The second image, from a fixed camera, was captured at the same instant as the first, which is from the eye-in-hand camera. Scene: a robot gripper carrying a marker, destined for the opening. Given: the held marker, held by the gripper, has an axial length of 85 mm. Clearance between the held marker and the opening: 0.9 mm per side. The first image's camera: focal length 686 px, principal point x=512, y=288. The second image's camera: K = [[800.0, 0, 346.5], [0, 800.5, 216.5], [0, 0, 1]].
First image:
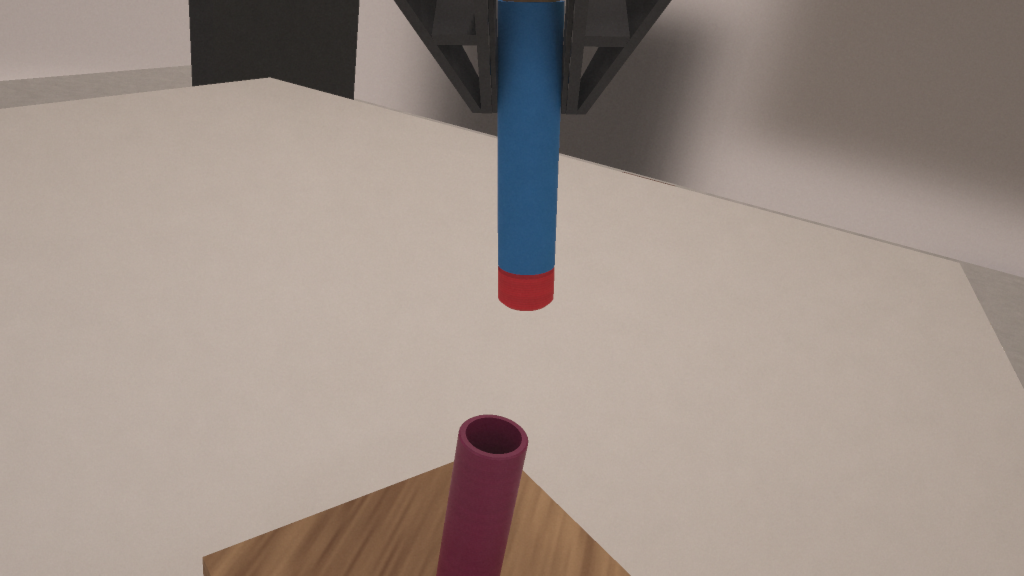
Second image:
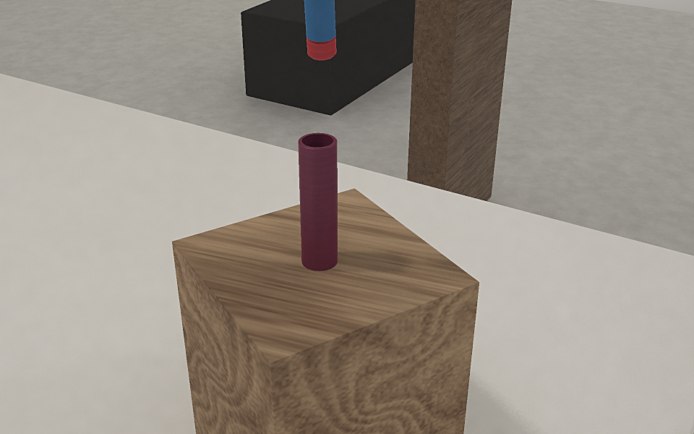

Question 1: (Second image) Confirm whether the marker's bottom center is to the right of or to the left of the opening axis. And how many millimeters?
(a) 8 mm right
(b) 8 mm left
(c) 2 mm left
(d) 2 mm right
d

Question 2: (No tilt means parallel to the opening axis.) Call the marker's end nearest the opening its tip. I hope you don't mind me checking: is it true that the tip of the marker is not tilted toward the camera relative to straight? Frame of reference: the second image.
Yes

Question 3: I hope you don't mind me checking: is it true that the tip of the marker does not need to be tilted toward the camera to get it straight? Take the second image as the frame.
No

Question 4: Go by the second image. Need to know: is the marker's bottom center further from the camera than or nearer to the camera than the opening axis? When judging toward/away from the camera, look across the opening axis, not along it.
further

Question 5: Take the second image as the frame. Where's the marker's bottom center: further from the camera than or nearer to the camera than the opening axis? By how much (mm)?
further, 1 mm

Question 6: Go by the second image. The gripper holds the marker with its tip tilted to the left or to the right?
The tip is tilted to the right.
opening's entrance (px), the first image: x=493, y=435
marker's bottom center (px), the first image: x=525, y=300
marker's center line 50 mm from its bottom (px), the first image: x=530, y=50
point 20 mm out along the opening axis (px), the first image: x=507, y=364
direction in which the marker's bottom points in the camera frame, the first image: [-0.01, 0.90, 0.43]
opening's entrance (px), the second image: x=317, y=140
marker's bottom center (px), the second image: x=322, y=54
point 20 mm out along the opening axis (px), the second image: x=316, y=96
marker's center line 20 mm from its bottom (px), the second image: x=319, y=7
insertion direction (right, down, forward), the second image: [0.00, 0.87, 0.50]
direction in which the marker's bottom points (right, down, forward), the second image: [0.03, 0.78, 0.62]
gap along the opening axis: 37 mm
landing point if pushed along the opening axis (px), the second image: x=323, y=139
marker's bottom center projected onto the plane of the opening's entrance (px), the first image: x=498, y=441
